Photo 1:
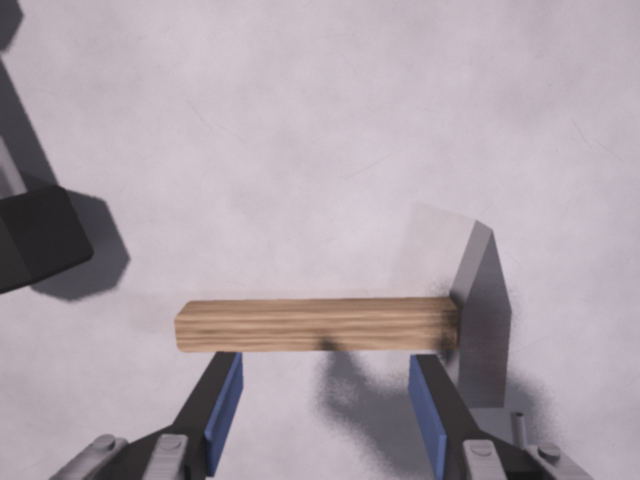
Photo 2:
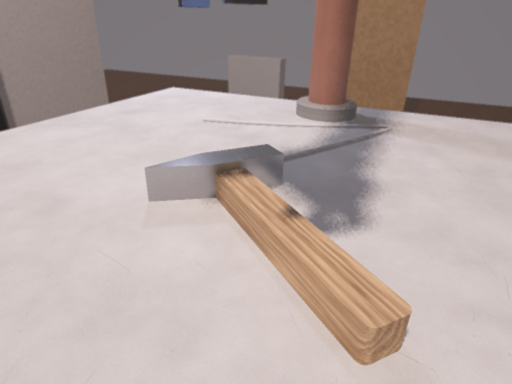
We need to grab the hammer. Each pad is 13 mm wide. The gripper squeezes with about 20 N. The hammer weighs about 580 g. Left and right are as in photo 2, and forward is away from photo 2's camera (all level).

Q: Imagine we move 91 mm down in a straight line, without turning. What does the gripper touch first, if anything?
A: Nothing
